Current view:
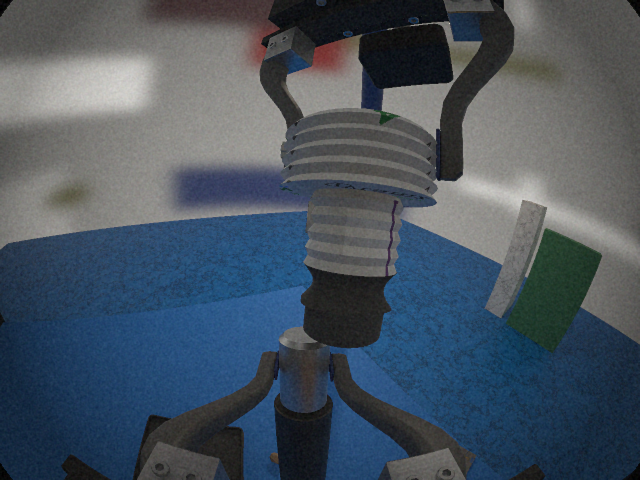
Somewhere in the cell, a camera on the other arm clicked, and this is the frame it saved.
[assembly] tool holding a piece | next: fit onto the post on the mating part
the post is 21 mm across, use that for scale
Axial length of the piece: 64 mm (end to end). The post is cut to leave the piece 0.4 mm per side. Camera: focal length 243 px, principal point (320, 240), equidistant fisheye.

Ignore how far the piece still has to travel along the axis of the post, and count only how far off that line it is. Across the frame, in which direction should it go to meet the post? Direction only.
left
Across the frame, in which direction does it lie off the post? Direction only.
right
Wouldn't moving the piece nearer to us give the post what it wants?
No
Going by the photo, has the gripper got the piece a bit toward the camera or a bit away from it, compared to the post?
A bit toward the camera, 13.9 mm.
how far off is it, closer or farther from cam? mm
closer, 13.9 mm
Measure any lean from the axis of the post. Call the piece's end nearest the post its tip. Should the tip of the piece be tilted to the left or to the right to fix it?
The tip should be tilted to the right.
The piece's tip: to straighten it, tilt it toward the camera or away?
Toward, by 2°.
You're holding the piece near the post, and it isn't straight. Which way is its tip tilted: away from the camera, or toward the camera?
away
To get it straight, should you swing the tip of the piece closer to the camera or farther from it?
closer
